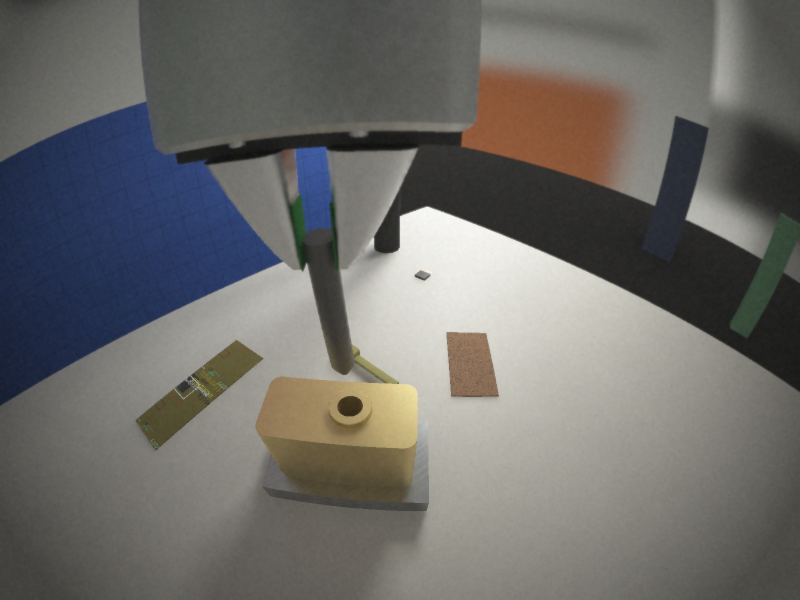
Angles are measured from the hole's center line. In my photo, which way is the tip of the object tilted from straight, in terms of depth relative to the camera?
Away from the camera

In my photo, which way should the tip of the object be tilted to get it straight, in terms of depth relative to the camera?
Toward the camera

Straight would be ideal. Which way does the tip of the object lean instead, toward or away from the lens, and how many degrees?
Away from the lens, 6°

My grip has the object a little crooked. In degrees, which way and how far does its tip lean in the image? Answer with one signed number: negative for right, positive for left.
-2°

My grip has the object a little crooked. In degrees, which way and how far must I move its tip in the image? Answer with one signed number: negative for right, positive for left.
2°
